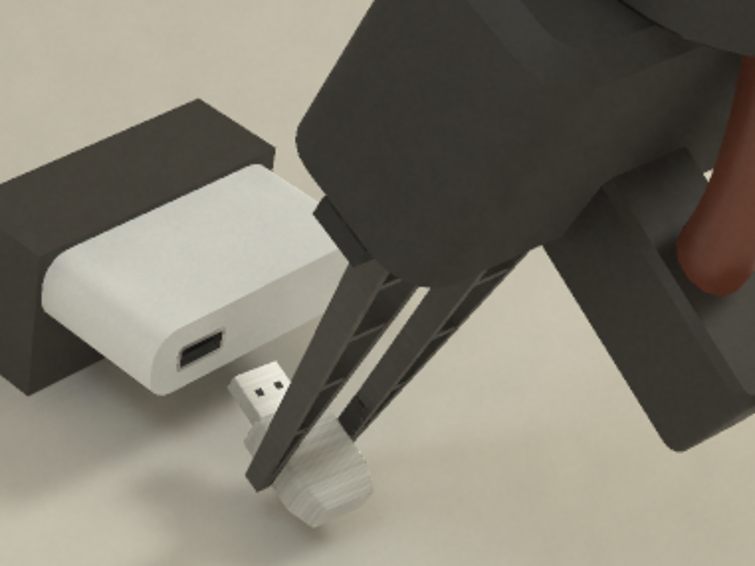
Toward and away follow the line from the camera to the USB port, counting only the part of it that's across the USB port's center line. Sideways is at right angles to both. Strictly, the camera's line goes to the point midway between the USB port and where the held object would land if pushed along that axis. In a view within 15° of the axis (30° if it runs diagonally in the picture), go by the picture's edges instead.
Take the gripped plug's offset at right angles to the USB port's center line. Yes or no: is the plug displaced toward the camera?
No
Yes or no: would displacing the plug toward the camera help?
Yes
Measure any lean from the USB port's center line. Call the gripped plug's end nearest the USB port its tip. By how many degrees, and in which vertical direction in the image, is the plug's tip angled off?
19° up
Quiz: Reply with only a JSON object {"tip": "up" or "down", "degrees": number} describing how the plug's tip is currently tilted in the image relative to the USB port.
{"tip": "up", "degrees": 19}
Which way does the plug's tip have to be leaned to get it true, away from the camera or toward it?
Away
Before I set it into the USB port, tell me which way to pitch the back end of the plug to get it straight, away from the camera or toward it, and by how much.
Toward the camera by 11°
